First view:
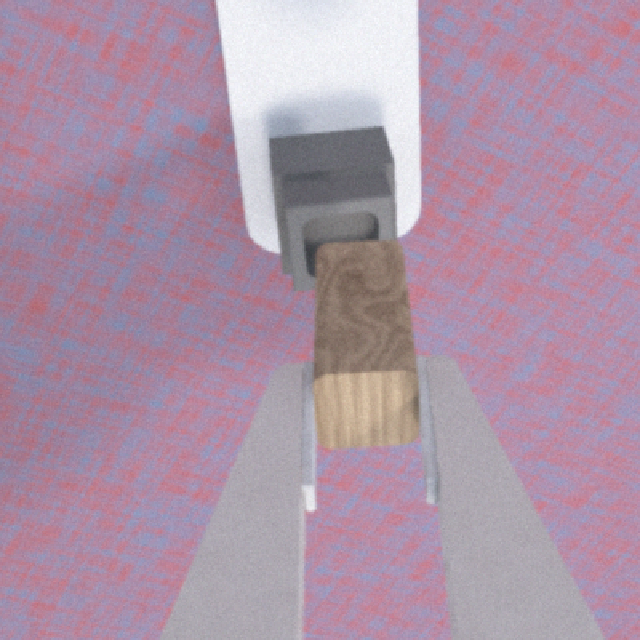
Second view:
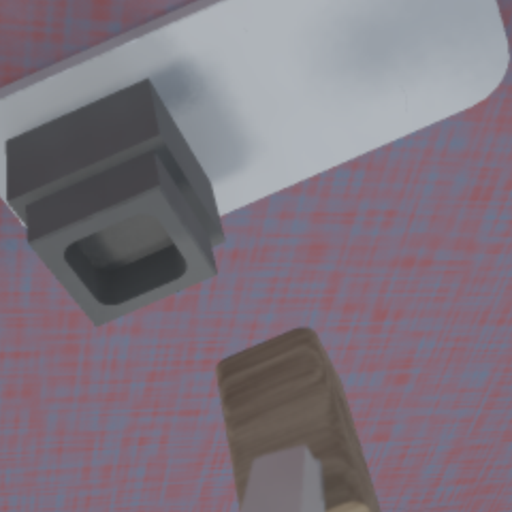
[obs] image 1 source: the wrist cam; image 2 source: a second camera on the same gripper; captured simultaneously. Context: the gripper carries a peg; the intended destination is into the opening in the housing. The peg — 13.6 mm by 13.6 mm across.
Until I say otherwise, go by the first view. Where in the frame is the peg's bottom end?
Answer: (361, 276)

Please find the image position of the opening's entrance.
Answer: (342, 245)

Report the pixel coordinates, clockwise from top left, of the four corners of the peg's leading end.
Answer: (315, 243), (403, 239), (404, 307), (320, 311)

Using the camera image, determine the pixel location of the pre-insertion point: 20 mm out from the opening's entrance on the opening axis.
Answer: (354, 312)

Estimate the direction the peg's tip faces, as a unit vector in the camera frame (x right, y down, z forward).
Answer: [-0.05, -0.48, 0.88]

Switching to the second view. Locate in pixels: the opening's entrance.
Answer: (127, 261)

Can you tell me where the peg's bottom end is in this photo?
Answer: (279, 377)

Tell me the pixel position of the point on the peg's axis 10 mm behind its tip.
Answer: (293, 435)

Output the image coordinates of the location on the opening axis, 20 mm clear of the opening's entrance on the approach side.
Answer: (141, 360)

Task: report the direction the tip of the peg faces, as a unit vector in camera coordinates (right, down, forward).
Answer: [-0.22, -0.56, 0.80]

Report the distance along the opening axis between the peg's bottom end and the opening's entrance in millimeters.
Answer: 31.9 mm

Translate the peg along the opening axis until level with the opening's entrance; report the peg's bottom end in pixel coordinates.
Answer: (237, 216)

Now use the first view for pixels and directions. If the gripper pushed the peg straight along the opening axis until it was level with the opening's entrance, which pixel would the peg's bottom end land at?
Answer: (339, 169)

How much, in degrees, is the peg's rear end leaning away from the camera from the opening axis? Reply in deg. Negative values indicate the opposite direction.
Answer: -1

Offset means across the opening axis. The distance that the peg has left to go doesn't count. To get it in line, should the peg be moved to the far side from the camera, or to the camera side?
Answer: To the far side from the camera, 17.8 mm.
